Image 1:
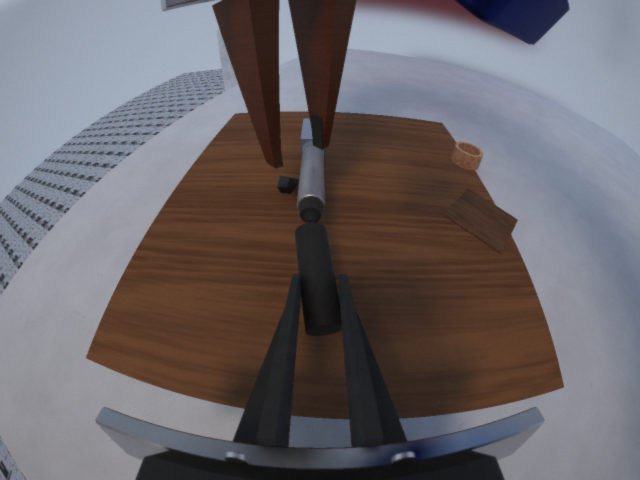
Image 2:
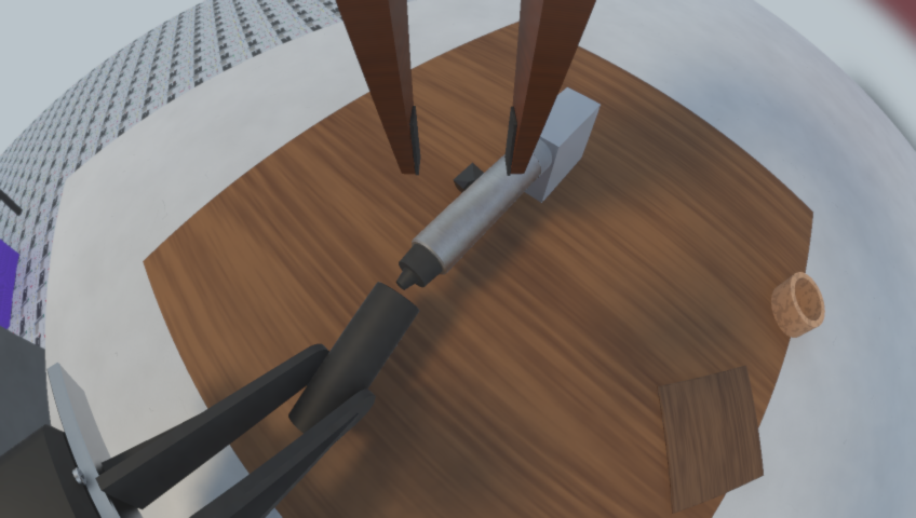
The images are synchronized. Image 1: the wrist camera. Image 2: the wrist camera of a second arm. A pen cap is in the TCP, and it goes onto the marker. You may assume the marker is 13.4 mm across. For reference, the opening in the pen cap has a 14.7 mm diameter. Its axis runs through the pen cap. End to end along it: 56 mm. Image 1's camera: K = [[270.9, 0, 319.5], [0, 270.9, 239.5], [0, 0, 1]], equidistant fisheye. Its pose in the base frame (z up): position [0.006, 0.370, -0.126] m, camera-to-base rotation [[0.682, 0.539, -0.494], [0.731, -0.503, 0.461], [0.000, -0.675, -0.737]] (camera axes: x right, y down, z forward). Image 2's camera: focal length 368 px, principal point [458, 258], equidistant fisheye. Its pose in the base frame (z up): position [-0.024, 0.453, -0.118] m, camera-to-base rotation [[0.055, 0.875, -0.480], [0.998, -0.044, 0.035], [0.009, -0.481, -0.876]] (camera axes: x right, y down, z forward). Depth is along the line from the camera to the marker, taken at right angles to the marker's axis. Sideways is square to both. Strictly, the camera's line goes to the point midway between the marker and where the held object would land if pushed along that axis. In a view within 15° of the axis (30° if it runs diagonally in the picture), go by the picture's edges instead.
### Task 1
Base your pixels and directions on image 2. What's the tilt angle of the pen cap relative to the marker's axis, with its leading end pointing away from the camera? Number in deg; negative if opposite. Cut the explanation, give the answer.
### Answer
-4
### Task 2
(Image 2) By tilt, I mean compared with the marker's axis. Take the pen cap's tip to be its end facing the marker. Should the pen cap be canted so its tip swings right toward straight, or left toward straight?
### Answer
Right
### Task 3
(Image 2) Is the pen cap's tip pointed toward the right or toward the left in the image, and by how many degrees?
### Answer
Toward the left, 10°
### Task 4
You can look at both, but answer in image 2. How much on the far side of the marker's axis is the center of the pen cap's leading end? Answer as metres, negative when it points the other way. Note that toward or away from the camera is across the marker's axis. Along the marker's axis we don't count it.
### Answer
+0.0050
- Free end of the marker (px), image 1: [310, 222]
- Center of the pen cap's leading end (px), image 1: [310, 231]
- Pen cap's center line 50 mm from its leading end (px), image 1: [323, 319]
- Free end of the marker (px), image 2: [400, 285]
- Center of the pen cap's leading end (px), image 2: [398, 296]
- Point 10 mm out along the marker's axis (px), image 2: [379, 307]
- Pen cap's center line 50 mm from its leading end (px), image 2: [318, 415]
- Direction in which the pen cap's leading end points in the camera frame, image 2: [0.53, -0.80, 0.29]
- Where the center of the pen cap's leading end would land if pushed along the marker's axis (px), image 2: [402, 292]
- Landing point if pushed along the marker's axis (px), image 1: [310, 229]
